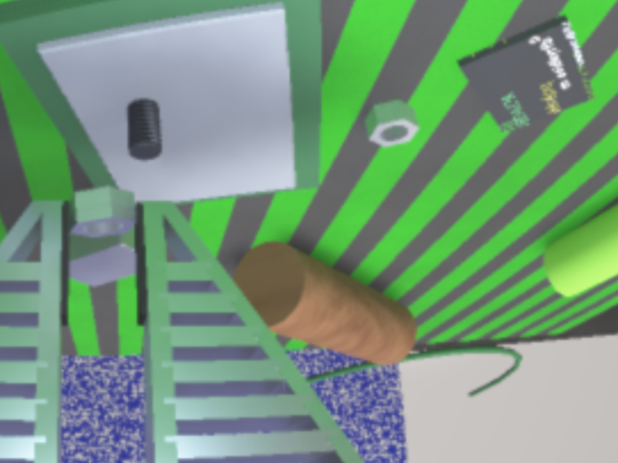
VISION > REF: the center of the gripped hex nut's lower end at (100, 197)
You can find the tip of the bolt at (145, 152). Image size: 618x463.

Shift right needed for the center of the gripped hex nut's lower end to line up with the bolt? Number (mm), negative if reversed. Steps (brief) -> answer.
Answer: Leading end at (100, 197), bolt at (145, 152)
Gap along the axis ≈ 10.7 mm
Pushed straight on, it lands at (99, 140)
Its miss has a component of 45.3 px left
Scale that way ≈ 5.88 px/mm
Offset = 45.3 / 5.88 = 7.7 mm
Answer: 7.7

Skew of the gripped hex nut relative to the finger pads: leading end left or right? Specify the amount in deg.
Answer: Left, 5 deg

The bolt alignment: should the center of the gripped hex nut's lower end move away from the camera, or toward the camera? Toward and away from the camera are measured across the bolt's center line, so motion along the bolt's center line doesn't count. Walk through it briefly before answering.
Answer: Leading end at (100, 197), bolt at (145, 152)
Gap along the axis ≈ 10.7 mm
Pushed straight on, it lands at (99, 140)
Its miss has a component of 13.5 px toward the camera
Scale that way ≈ 3.0 px/mm
Offset = 13.5 / 3.0 = 4.5 mm
Answer: Away

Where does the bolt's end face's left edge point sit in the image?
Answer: (128, 153)

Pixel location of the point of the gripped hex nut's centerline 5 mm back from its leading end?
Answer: (102, 227)

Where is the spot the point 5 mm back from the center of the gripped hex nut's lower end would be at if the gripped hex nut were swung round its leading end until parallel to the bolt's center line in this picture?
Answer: (100, 225)
